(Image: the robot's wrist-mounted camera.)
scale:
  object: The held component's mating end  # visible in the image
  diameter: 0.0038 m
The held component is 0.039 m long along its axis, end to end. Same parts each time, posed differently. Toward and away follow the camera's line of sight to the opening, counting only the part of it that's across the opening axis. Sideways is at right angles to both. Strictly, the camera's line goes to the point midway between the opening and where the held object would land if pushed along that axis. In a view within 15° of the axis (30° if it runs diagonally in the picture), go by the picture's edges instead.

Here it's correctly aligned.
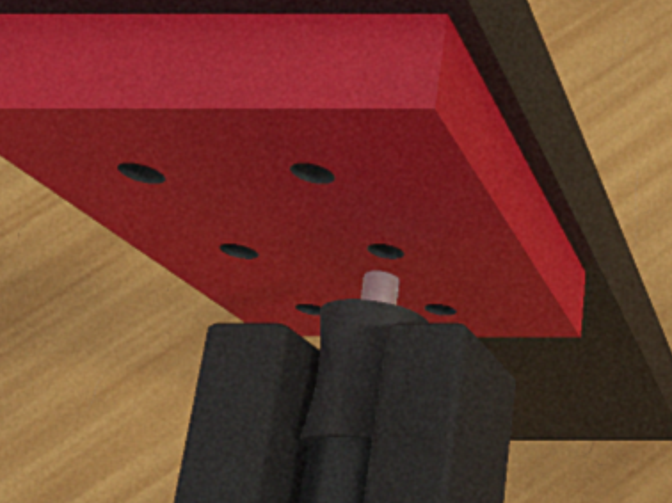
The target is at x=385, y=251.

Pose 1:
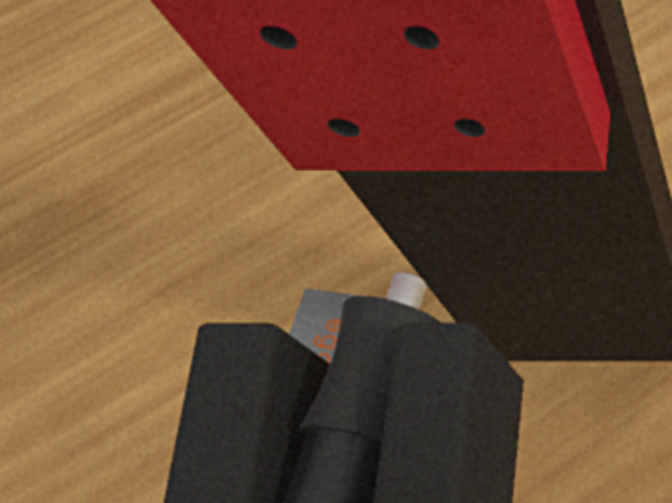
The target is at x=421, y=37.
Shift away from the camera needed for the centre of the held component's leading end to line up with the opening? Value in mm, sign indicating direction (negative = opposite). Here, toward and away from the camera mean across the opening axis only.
-6.7

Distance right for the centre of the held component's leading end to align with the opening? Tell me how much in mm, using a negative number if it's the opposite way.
-3.3

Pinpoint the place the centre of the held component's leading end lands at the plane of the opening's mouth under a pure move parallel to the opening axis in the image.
x=443, y=79

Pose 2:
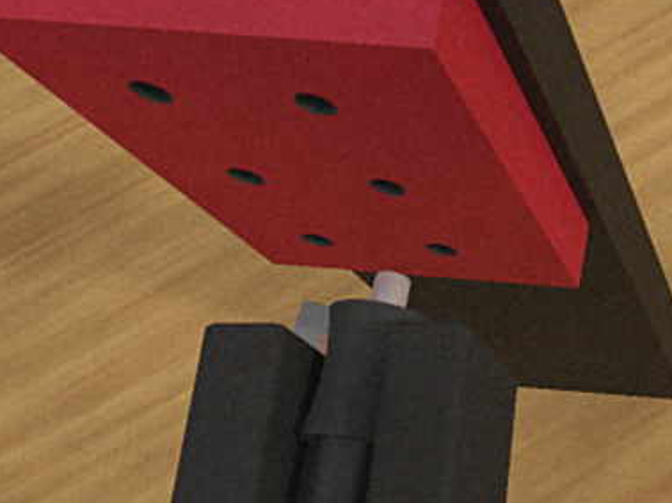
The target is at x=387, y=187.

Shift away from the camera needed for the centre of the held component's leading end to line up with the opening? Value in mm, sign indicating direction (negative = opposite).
+1.5

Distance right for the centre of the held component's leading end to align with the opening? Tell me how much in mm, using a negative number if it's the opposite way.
-2.7

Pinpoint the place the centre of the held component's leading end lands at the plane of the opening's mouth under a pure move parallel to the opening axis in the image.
x=412, y=189

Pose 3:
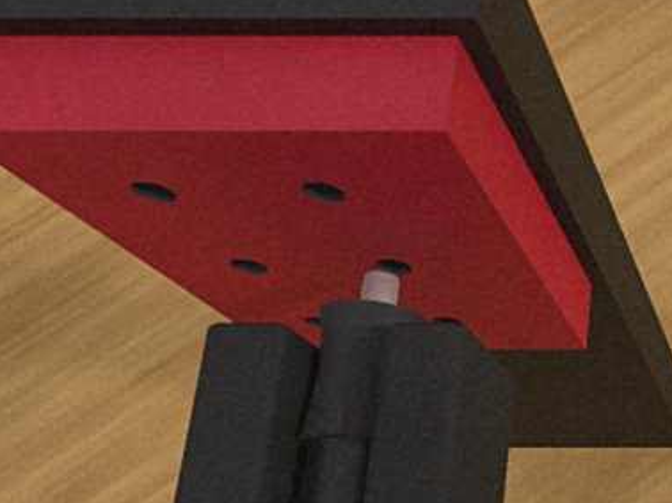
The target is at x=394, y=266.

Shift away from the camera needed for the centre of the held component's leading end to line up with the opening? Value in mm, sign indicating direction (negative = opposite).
+1.1

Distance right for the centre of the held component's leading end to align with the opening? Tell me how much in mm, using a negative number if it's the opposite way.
+1.1

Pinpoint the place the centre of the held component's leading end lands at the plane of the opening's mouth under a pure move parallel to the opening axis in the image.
x=384, y=261

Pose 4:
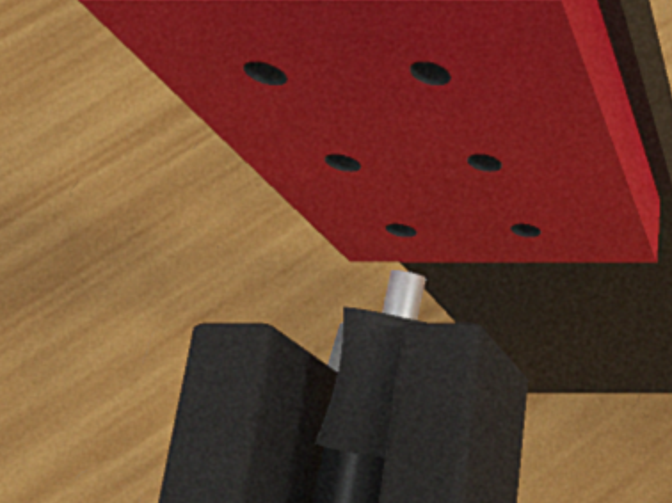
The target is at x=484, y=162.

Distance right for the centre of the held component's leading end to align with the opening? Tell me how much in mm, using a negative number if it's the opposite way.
+6.9

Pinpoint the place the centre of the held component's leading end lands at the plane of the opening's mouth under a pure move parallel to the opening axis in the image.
x=424, y=151

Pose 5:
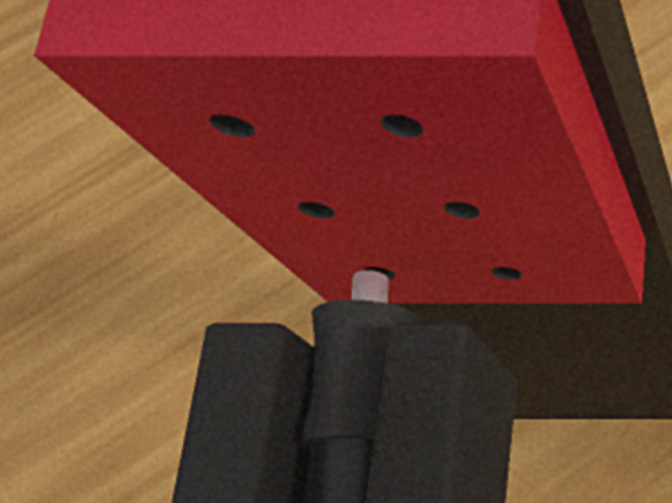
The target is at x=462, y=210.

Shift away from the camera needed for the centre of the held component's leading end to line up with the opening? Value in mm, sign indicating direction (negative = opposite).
-4.8

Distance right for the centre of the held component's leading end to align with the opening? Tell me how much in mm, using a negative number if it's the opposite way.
+8.9

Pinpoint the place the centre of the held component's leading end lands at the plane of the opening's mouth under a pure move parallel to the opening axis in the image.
x=380, y=212

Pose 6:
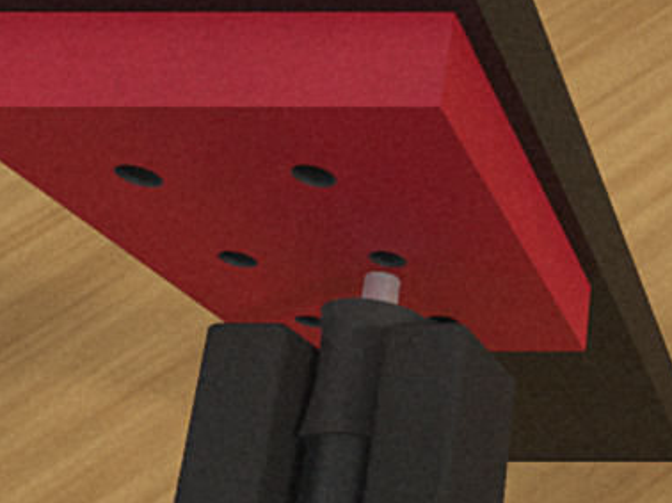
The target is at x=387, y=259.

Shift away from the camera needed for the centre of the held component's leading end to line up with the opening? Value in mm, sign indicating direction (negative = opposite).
-2.7

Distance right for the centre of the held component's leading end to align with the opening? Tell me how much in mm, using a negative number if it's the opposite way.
+0.2

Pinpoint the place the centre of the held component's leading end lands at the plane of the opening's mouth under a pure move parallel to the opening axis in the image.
x=384, y=268

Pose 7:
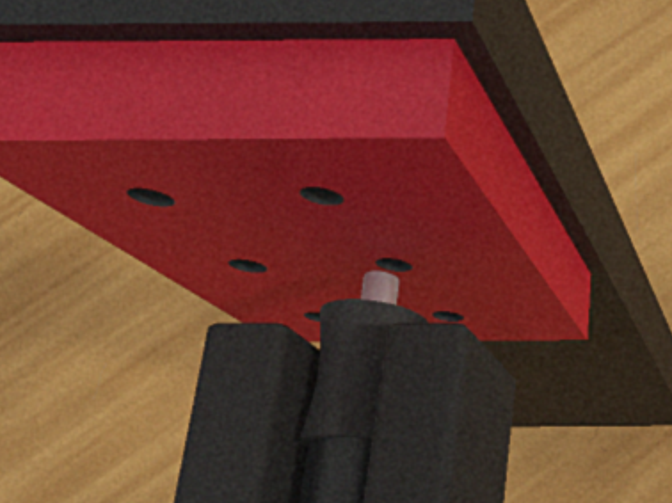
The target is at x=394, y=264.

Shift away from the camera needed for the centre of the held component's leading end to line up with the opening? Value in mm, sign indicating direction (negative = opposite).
+0.5

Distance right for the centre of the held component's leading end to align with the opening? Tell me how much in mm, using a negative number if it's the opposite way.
+1.2

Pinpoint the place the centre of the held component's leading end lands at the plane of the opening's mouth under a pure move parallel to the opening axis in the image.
x=383, y=261
